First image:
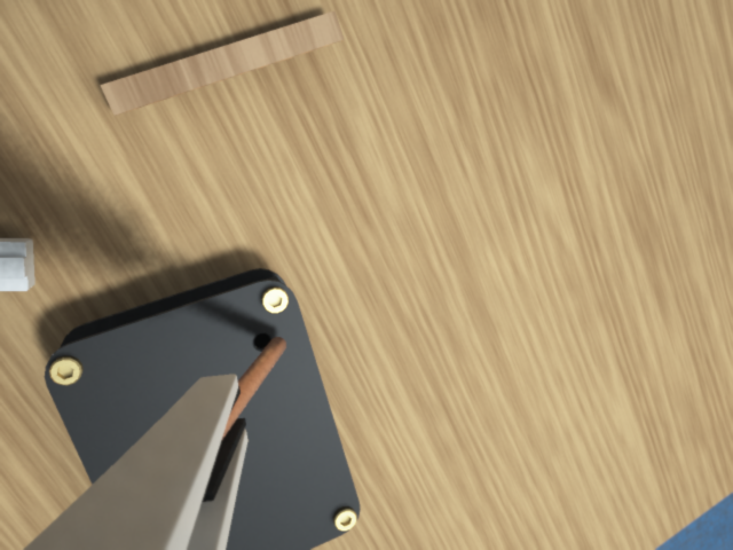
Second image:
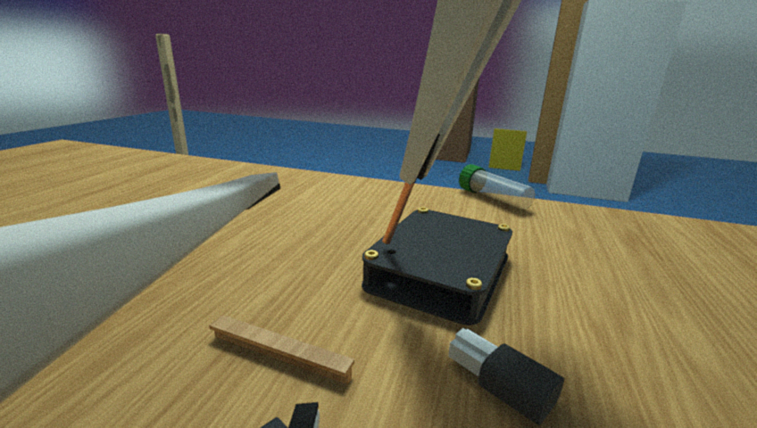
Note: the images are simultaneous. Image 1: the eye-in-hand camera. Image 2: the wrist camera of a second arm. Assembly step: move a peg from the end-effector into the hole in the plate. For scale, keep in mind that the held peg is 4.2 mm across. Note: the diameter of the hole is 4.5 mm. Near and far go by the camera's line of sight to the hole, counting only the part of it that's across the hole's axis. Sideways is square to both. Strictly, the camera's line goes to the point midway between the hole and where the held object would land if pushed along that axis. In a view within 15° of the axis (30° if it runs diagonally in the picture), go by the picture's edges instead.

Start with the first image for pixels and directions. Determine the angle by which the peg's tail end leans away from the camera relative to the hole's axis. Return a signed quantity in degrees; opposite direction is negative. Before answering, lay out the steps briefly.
Tip at (278, 344)
30 mm back along its center line: (244, 388)
If it were straight, that would be at (300, 391)
The difference has a component of 21.7 px closer to the camera
At about 4.62 px/mm, that's 21.7 / 4.62 = 4.7 mm
Its tail end leans asin(4.7 / 30) = 9° that way, so its tip points farther from the camera
Answer: -9
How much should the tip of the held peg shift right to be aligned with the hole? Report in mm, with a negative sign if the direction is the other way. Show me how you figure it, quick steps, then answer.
Tip at (278, 344), hole at (262, 342)
Gap along the axis ≈ 4.7 mm
Pushed straight in, it lands at (275, 339)
Its miss has a component of 13.1 px right
Scale that way ≈ 3.95 px/mm
Offset = 13.1 / 3.95 = 3.3 mm
Answer: -3.3
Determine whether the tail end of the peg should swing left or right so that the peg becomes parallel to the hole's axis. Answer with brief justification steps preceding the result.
Tip at (278, 344)
30 mm back along its center line: (244, 388)
If it were straight, that would be at (300, 391)
The difference has a component of 50.5 px left
At about 5.16 px/mm, that's 50.5 / 5.16 = 9.8 mm
Its tail end leans asin(9.8 / 30) = 19° that way, so its tip points right
Answer: right
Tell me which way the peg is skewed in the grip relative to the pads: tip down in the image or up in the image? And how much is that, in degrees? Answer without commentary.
down, 4°
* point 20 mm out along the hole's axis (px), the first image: (273, 369)
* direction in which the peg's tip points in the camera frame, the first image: [0.06, -0.17, 0.98]
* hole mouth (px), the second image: (391, 251)
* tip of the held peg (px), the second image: (386, 241)
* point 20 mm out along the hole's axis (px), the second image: (393, 215)
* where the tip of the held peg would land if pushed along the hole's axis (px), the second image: (386, 249)
